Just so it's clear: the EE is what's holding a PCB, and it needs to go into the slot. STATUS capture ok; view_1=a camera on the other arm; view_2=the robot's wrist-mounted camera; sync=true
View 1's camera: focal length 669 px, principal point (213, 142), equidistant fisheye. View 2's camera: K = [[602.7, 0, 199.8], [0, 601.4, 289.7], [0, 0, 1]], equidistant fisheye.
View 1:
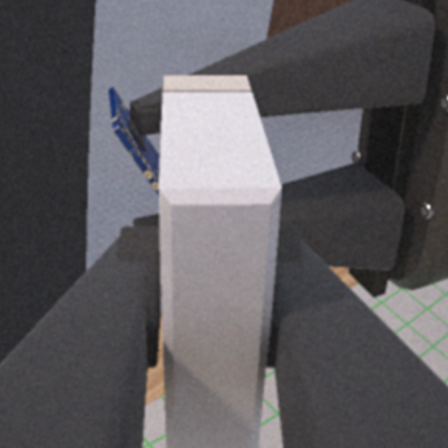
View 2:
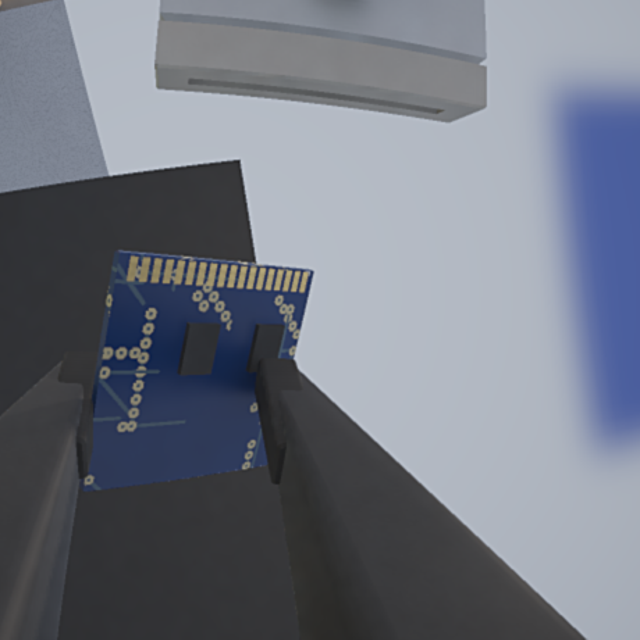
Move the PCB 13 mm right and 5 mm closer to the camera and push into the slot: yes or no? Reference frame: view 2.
No. Tilt the PCB's tail end 8 deg right and 6 deg closer to the camera, pivoting on its leading end. Turn it 31 deg counterclockwise, as seen from its tail end. Then make that move, and guide it straight in.
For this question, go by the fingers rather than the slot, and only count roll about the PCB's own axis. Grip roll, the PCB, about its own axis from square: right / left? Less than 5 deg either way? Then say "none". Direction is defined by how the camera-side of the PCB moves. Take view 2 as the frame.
right
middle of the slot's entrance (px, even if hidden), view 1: (202, 211)
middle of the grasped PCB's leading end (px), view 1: (164, 198)
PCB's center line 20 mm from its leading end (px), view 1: (155, 168)
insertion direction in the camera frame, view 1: [0.05, 0.41, -0.91]
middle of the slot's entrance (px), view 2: (320, 94)
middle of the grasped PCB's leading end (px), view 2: (226, 261)
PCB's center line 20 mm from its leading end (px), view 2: (202, 378)
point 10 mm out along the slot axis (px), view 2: (317, 158)
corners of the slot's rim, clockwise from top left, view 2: (188, 78), (445, 110), (436, 114), (187, 84)
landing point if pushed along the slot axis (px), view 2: (237, 97)
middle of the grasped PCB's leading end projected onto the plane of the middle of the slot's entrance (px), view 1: (163, 267)
